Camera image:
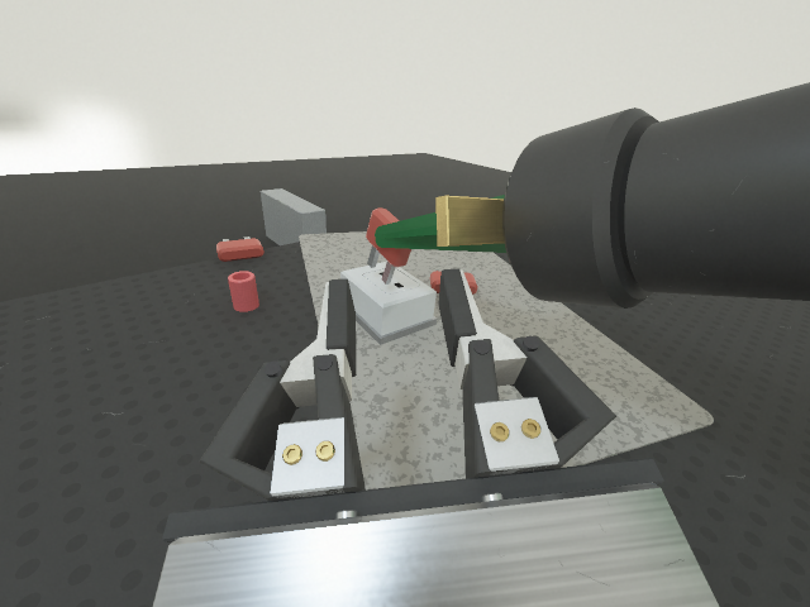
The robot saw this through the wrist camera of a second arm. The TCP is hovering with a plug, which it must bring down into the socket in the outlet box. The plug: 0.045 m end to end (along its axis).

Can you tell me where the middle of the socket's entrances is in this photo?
[391, 279]
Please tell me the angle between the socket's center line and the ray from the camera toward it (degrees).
63
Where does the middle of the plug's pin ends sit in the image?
[378, 273]
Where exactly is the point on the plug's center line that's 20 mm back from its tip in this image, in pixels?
[385, 251]
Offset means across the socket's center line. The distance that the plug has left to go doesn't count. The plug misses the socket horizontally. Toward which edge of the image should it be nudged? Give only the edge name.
right
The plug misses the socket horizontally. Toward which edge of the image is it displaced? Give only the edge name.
left
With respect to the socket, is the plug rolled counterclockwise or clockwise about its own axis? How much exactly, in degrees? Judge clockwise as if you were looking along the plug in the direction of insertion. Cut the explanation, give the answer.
0°
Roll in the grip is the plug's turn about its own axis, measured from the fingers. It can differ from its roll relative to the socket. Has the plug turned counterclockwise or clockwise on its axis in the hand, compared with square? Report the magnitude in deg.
0°
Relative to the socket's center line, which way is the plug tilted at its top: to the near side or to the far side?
near side
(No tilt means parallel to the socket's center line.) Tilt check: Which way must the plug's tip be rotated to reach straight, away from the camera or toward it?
The tip must be rotated 5° toward the camera.
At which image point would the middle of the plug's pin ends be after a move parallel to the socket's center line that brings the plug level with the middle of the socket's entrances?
[377, 285]
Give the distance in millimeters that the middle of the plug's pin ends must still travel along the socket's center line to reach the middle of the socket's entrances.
10.3 mm
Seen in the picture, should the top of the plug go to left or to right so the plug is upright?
left
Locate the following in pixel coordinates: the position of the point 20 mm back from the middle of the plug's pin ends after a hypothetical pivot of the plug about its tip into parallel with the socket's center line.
[379, 249]
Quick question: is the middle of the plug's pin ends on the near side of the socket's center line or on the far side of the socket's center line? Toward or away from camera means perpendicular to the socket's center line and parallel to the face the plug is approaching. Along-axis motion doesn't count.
near side
